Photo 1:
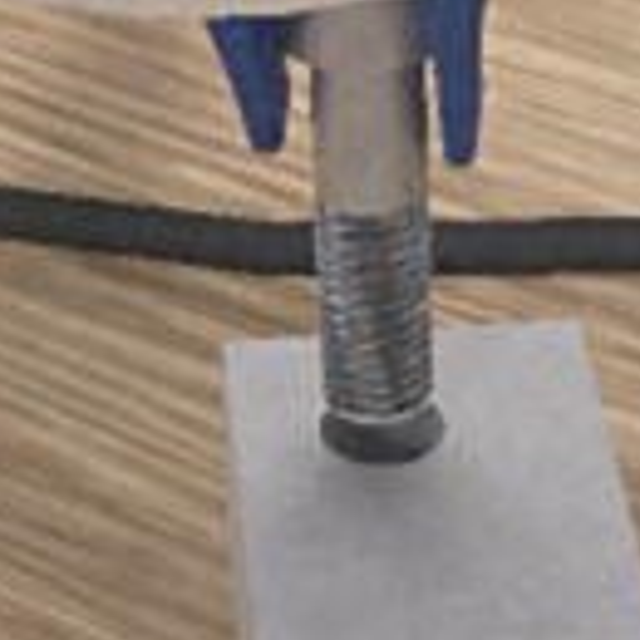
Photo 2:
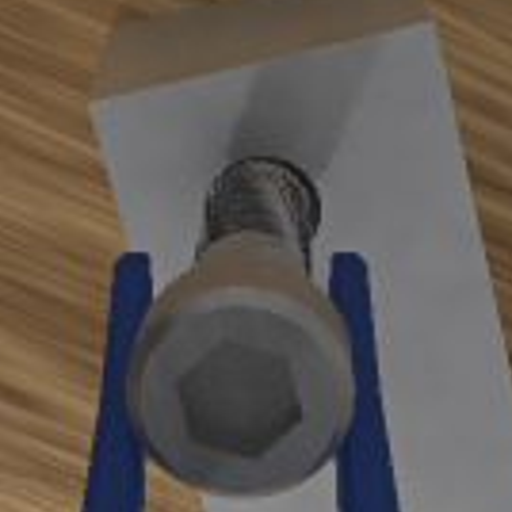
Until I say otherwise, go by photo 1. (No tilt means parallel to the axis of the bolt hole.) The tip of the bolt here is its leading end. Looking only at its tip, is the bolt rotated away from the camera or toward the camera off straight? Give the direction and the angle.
Toward the camera, 4°
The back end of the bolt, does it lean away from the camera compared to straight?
Yes
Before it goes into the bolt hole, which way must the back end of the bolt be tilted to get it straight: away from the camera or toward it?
The back end must be tilted 4° toward the camera.
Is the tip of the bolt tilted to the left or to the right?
The tip is tilted to the right.
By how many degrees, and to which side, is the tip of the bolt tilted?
2° to the right
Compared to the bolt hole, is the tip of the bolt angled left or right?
Right.
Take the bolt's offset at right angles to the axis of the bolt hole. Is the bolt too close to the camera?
No.
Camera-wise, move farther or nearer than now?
Nearer
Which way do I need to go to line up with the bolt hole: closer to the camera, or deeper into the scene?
Closer to the camera.
